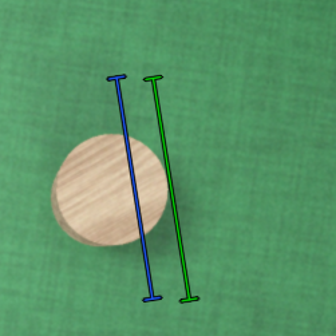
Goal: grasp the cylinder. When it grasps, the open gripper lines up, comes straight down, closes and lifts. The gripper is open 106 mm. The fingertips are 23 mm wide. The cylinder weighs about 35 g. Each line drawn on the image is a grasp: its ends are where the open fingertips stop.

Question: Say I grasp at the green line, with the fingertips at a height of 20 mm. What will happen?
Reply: A finger catches its edge, and pushes it aside.
